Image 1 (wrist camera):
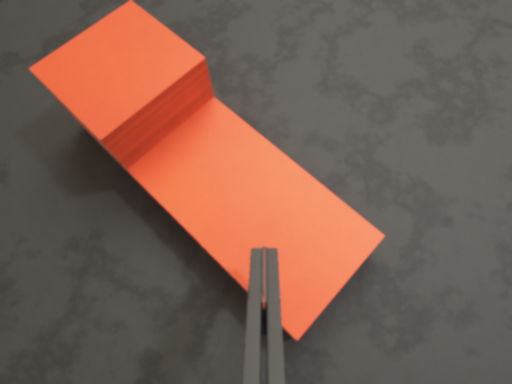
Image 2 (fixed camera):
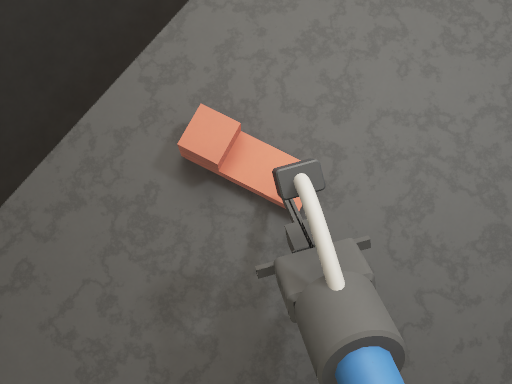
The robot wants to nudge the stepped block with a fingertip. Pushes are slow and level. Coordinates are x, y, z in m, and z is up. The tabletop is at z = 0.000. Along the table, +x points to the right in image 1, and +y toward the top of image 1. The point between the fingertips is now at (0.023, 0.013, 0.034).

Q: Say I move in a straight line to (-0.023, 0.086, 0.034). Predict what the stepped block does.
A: It slides along with almost no turn.

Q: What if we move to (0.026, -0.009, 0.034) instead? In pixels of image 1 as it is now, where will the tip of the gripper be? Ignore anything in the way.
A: (274, 330)

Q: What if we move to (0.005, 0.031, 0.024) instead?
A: (217, 219)

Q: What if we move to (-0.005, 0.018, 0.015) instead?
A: (194, 257)
